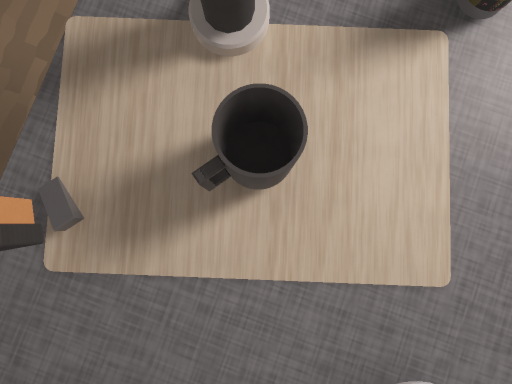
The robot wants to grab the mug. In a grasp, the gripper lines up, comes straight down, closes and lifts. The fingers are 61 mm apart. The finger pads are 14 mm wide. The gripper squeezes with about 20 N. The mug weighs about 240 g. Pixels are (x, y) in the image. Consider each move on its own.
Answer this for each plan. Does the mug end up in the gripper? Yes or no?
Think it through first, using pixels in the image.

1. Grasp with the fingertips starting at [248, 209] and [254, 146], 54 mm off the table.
Way in: clear.
The fingers overlap it by 47 mm from their tips.
Width at the pads: 5 mm
Once gripped, the pads press on it head-on.
Weight: about 240 g
Center of mass: [253, 149], 33 mm horizontally from the middle of where it's gripped
The pads can hold that.
Answer: Yes

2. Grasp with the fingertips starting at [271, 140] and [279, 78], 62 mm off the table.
Way in: clear.
The fingers overlap it by 39 mm from their tips.
Width at the pads: 9 mm
Once gripped, the pads press on it about 10° from head-on.
Weight: about 240 g
Center of mass: [253, 149], 43 mm horizontally from the middle of where it's gripped
The pads can hold that.
Answer: Yes
